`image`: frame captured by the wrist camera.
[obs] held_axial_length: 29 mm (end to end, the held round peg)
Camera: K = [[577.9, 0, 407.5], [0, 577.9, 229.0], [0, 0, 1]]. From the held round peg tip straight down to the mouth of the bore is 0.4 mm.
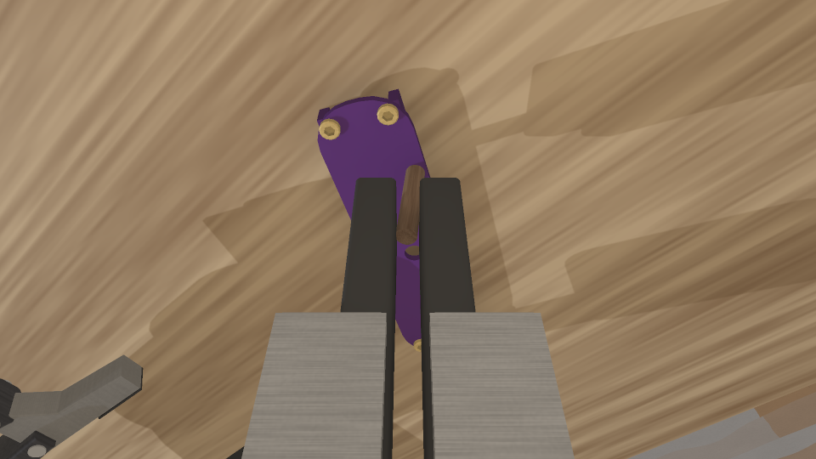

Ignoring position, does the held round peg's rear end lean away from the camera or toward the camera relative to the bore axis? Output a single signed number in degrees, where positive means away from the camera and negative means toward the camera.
0

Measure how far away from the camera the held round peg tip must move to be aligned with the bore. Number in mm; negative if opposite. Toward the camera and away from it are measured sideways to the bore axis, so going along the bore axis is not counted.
+32.2

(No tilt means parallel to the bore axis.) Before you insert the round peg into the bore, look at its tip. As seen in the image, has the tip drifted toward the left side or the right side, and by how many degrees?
The right side, 5 degrees

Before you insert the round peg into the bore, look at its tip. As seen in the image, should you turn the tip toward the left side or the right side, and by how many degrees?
The left side, 5 degrees

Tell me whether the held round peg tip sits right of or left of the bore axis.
right

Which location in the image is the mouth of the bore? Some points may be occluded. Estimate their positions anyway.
[414, 253]

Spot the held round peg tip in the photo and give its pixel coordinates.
[415, 172]

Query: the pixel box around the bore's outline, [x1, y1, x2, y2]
[404, 245, 424, 260]

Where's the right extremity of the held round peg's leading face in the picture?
[424, 173]

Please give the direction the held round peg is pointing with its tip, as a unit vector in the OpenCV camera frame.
[0.09, -0.64, 0.76]

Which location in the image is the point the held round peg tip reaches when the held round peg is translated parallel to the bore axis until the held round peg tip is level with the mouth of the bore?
[415, 172]

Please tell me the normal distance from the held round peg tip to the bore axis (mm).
32.2
